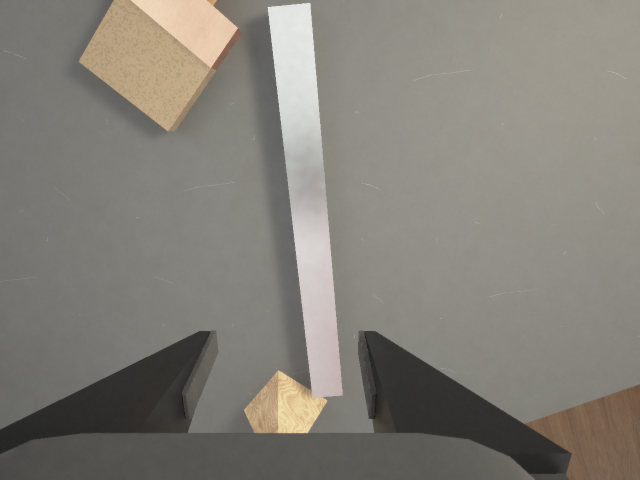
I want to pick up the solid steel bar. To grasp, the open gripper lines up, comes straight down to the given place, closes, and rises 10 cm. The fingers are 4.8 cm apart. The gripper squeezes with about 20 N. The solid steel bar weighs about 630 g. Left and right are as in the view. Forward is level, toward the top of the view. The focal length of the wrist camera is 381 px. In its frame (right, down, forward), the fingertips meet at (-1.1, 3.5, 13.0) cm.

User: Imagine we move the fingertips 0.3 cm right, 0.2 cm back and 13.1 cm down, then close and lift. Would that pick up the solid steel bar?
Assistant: Yes.

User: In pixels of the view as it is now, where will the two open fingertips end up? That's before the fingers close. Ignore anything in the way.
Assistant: (271, 231) and (343, 231)
